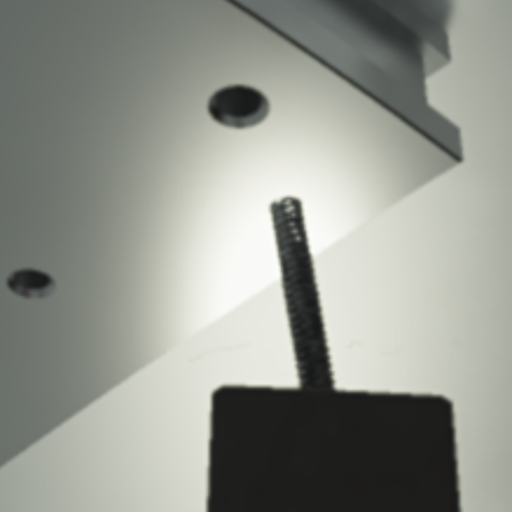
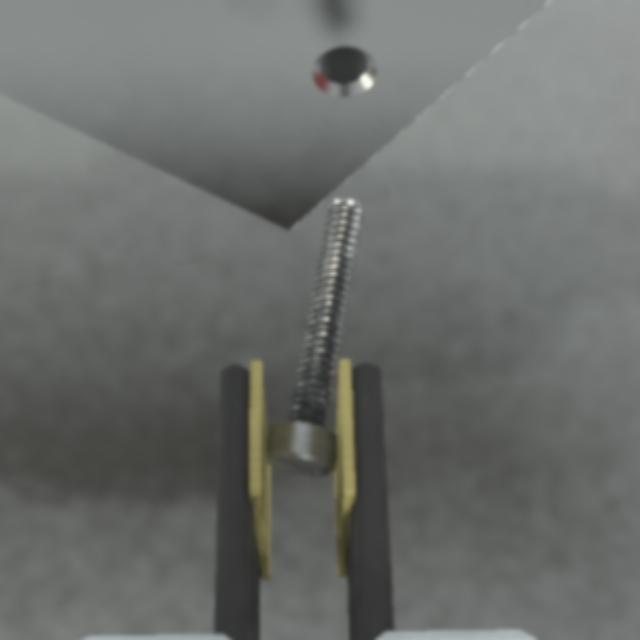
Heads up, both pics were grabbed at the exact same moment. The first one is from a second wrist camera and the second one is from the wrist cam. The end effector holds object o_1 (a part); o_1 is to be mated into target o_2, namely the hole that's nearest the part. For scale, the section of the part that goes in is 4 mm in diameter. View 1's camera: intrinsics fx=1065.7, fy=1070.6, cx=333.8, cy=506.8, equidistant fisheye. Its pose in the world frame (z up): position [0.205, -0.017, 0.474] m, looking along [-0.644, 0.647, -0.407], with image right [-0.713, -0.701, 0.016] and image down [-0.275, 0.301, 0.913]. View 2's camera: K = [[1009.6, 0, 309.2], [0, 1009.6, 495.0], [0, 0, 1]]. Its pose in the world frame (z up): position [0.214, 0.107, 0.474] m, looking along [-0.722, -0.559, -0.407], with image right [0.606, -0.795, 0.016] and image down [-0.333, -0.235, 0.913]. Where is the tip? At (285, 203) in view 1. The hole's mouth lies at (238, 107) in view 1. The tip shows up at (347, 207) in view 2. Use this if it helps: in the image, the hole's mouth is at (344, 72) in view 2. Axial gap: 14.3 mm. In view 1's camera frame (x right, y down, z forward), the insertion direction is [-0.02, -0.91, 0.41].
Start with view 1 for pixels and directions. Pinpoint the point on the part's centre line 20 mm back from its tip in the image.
(316, 377)

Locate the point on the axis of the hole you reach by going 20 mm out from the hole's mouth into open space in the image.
(231, 242)

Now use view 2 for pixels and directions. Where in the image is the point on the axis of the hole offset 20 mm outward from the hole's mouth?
(350, 215)

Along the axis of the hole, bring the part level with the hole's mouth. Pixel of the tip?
(343, 109)

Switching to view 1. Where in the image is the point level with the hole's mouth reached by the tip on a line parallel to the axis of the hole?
(286, 109)

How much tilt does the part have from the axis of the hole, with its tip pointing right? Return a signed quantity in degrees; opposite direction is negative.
-10

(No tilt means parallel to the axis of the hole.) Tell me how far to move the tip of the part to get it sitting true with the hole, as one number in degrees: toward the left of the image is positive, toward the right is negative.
-10°

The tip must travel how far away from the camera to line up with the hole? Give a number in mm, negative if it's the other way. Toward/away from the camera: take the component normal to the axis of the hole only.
-0.2

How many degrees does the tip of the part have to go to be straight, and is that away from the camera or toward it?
12°, away from the camera

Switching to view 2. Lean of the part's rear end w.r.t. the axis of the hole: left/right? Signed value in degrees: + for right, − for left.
-12

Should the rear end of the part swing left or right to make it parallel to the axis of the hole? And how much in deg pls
right, 12°
